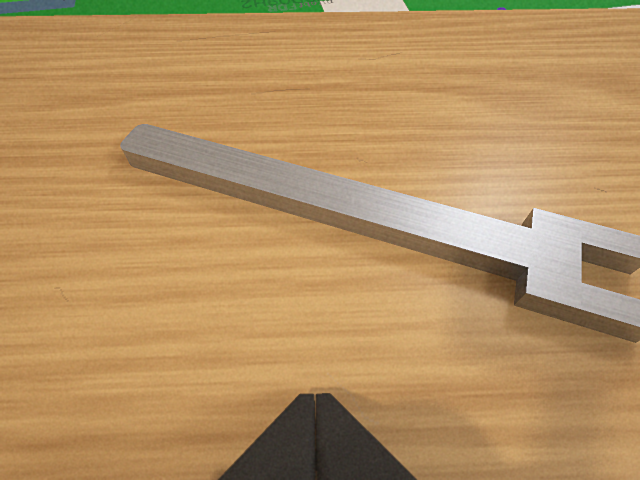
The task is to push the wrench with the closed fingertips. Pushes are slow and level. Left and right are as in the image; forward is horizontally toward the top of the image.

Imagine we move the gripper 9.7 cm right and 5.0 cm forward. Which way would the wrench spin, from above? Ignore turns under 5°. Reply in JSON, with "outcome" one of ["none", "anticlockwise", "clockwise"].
{"outcome": "anticlockwise"}

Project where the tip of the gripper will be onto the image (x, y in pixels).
[583, 258]

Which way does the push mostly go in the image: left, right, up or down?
right

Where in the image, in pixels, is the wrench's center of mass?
[380, 214]

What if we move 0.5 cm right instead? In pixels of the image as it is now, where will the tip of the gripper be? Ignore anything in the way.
[331, 403]
